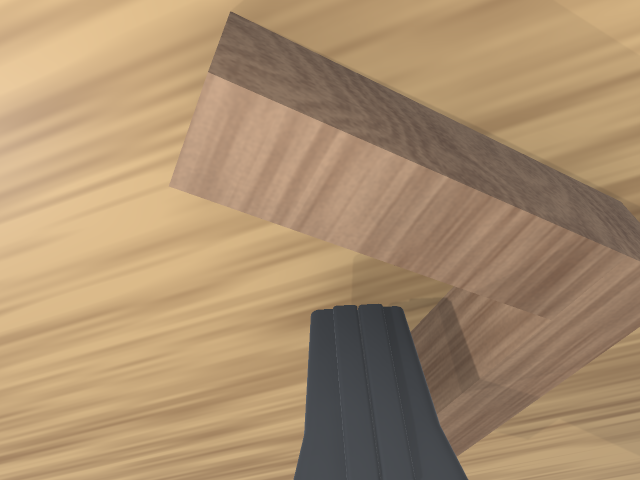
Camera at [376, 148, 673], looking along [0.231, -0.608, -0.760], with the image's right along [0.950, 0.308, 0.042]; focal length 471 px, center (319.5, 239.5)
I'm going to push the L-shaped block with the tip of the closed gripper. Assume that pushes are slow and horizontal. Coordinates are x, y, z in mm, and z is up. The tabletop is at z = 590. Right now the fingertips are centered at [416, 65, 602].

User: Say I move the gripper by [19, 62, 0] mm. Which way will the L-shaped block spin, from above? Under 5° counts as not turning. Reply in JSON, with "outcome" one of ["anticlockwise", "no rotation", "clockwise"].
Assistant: {"outcome": "clockwise"}
